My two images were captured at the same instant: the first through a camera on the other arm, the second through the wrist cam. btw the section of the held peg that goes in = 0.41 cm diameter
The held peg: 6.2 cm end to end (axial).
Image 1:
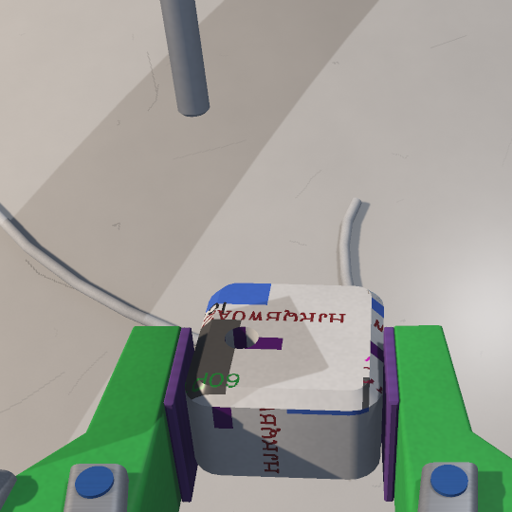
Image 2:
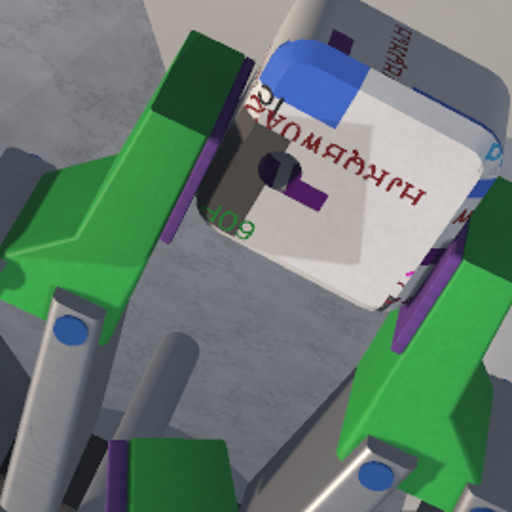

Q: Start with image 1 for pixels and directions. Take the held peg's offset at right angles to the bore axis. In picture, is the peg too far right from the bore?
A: No

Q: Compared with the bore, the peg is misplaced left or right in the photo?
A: Left

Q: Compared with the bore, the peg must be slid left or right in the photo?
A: Right

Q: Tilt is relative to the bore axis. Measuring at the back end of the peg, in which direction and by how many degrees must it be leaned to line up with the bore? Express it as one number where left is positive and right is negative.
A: -2°

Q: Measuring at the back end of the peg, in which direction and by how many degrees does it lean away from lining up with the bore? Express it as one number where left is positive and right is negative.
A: +2°

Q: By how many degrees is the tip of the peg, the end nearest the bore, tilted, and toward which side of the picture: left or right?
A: 2° to the right
